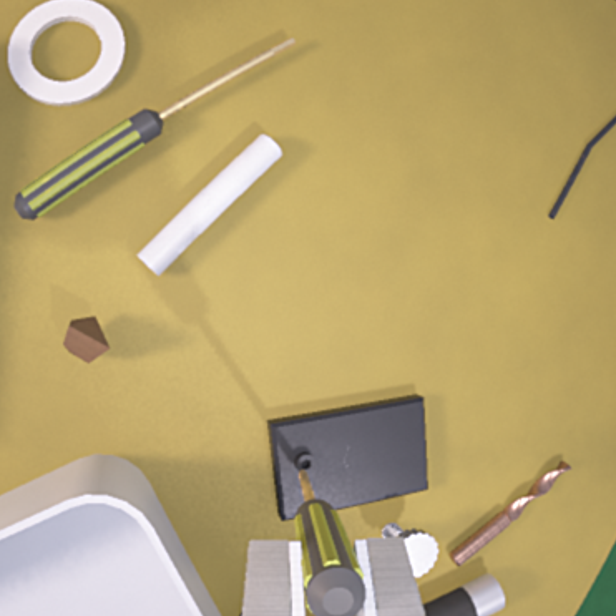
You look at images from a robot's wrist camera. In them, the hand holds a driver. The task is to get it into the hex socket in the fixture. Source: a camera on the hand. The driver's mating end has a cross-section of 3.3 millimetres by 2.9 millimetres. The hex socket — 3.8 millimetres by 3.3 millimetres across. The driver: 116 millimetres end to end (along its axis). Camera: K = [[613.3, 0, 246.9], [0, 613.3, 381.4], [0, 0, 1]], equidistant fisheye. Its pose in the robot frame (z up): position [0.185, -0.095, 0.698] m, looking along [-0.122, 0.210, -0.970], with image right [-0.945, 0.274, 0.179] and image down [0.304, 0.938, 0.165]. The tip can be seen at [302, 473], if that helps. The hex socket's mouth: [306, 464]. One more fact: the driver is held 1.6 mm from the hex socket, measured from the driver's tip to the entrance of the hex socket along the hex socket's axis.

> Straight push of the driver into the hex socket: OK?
Not yet. Tilt the driver's back end 12° to the right and 7° toward the bottom of the picture, pivoting on its tip. Roll it 7° anticlockwise, as seen from its back end. Shift the driver 1.8 mm to the right and 2.9 mm toward the top of the picture. Then push it straight in.

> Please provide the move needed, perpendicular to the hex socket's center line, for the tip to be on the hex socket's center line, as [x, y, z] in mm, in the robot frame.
[-2.5, -2.3, 0.0]

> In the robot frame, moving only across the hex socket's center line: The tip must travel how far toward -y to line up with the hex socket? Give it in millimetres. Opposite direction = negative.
2.3

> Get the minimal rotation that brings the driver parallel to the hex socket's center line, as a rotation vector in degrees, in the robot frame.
[-10, -10, 0]

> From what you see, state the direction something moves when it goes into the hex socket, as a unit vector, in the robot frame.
[0.00, 0.00, -1.00]

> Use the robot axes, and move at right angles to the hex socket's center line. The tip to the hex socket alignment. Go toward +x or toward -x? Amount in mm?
2.5 mm -x

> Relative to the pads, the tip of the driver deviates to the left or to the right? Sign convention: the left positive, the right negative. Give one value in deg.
-1

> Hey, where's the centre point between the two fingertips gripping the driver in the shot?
[326, 553]

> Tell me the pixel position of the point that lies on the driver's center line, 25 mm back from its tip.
[307, 489]

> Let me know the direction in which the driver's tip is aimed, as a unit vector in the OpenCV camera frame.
[0.03, -0.05, 1.00]

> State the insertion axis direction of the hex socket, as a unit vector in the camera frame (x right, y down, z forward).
[-0.18, -0.17, 0.97]

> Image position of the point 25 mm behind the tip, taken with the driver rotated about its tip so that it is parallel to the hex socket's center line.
[323, 497]

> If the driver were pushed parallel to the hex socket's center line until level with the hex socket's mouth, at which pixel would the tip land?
[301, 472]
